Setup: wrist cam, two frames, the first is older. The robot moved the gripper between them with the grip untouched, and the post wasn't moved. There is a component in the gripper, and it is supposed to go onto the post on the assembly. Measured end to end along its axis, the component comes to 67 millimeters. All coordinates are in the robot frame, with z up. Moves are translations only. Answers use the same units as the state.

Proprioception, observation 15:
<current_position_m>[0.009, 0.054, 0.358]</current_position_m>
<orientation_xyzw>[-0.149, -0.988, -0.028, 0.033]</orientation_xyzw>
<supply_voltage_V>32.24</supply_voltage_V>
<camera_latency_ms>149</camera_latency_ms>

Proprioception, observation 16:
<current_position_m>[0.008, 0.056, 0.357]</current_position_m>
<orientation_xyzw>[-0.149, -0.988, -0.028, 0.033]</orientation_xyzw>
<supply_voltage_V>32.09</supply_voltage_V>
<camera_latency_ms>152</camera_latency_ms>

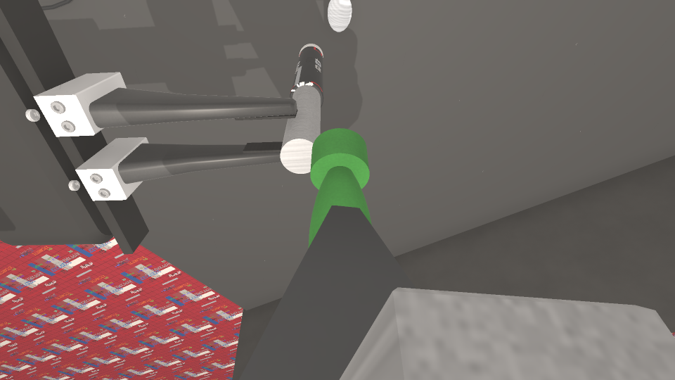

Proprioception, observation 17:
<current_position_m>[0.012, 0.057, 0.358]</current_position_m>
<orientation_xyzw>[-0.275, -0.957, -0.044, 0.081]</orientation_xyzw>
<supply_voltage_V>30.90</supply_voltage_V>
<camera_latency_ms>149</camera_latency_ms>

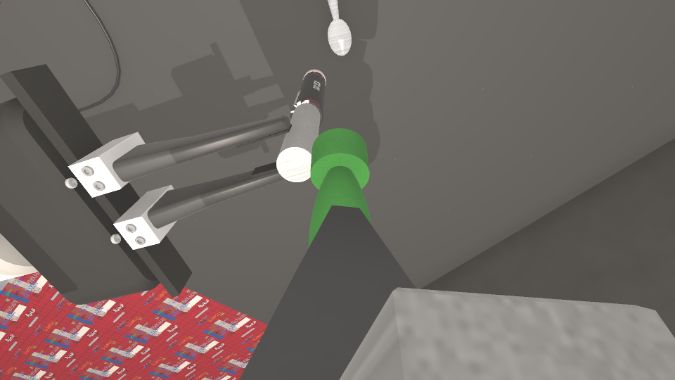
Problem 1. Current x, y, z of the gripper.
[0.012, 0.057, 0.358]
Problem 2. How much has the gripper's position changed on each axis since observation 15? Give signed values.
[0.003, 0.003, 0.000]
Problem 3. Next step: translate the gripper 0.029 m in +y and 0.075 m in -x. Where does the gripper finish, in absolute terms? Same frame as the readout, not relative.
[-0.063, 0.086, 0.358]
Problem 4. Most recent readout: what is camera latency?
149 ms
